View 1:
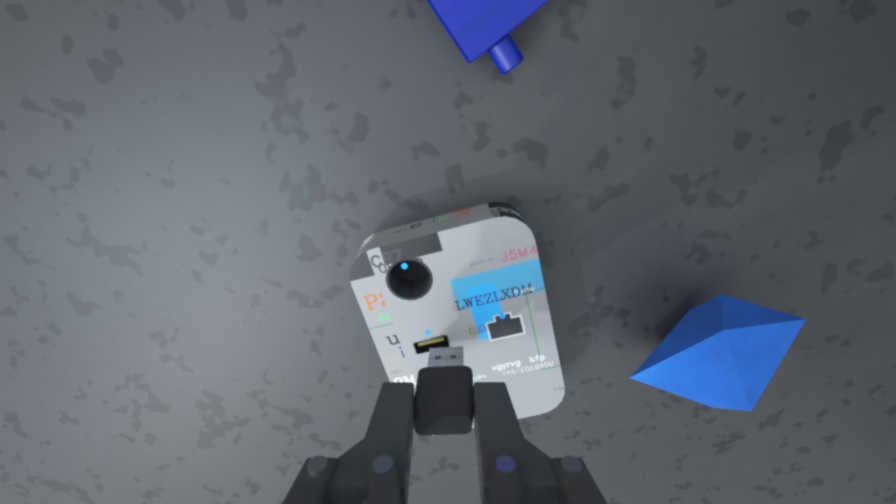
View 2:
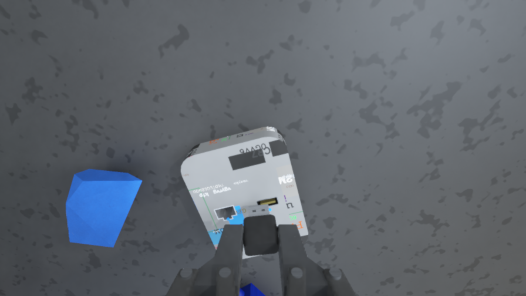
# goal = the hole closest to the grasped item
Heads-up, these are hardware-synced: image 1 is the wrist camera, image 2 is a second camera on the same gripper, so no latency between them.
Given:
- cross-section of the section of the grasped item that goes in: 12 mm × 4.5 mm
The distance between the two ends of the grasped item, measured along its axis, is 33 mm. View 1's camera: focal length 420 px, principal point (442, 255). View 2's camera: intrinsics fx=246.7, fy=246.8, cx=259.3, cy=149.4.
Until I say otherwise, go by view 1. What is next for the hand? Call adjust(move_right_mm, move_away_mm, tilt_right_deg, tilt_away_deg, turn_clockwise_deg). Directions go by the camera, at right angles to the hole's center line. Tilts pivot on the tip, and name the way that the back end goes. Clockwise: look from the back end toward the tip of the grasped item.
adjust(-5.6, 0.5, 2, -2, -10)
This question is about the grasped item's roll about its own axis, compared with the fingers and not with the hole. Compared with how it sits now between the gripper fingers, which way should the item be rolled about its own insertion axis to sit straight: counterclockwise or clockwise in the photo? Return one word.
clockwise
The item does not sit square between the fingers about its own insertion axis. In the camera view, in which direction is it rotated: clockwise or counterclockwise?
Counterclockwise
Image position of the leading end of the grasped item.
(446, 352)
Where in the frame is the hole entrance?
(431, 344)
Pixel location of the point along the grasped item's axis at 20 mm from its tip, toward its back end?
(444, 392)
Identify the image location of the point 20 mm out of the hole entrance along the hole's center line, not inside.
(429, 381)
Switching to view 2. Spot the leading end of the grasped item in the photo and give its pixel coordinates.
(258, 207)
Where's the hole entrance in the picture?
(267, 202)
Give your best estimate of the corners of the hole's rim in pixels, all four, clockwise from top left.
(256, 201), (276, 197), (278, 203), (258, 208)
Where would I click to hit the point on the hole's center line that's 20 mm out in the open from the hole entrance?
(268, 224)
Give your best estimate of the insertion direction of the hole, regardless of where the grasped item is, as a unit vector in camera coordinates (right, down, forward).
[0.00, -0.41, 0.91]
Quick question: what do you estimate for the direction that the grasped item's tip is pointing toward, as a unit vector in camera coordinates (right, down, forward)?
[-0.04, -0.38, 0.92]
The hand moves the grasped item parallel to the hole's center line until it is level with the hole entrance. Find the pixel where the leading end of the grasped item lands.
(258, 203)
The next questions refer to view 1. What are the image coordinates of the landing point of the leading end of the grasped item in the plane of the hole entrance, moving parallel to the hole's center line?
(446, 344)
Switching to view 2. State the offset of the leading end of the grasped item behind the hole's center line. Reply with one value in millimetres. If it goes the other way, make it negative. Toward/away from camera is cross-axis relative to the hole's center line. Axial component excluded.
0
